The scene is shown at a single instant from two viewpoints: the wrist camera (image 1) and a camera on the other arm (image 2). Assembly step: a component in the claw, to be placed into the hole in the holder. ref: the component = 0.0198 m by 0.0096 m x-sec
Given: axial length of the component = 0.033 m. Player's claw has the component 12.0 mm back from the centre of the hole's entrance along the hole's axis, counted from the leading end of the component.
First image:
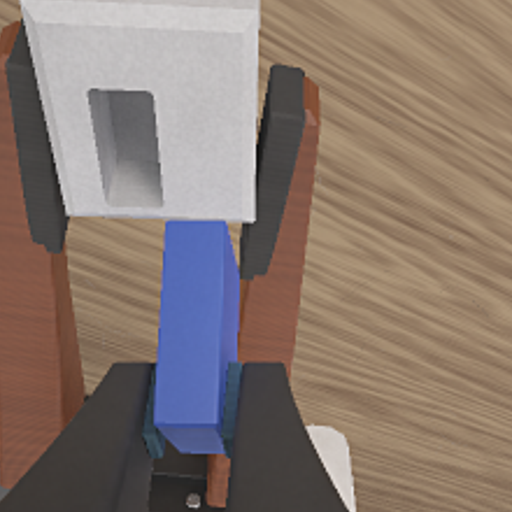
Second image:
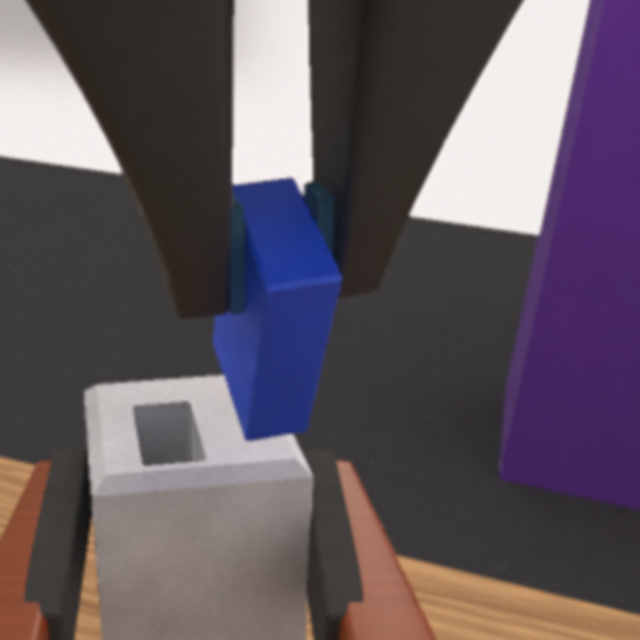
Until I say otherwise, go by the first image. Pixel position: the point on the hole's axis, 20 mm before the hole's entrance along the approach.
(111, 225)
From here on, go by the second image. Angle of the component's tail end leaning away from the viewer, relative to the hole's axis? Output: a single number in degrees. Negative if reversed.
-26
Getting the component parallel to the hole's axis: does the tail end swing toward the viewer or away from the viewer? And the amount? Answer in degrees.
away, 26°
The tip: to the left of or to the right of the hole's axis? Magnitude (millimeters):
right, 14.5 mm
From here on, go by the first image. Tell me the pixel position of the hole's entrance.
(128, 152)
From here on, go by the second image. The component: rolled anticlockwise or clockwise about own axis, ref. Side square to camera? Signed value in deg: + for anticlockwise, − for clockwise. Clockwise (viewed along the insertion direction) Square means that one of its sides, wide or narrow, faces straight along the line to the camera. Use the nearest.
+23
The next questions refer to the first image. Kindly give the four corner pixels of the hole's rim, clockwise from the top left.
(86, 88), (153, 91), (164, 208), (106, 206)
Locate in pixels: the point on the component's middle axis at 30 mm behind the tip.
(197, 423)
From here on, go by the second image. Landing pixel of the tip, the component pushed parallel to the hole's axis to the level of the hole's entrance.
(257, 454)
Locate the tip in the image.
(258, 386)
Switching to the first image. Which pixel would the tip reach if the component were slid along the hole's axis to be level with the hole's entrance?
(209, 207)
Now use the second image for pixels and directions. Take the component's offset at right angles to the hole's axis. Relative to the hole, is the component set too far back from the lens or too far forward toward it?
Too far forward toward the lens, 7.4 mm.
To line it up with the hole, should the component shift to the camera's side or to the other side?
the other side
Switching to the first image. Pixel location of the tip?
(205, 249)
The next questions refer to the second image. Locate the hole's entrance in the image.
(167, 431)
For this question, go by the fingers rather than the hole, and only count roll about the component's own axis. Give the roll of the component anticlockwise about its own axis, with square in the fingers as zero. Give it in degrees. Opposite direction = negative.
0
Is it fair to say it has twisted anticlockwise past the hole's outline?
Yes
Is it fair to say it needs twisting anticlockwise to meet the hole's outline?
No
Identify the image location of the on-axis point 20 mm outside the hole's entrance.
(164, 320)
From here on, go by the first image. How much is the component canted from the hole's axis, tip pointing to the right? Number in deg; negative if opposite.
-5
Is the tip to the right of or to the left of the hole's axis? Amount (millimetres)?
right, 14.9 mm
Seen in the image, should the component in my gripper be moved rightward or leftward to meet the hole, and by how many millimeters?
Leftward, 14.9 mm
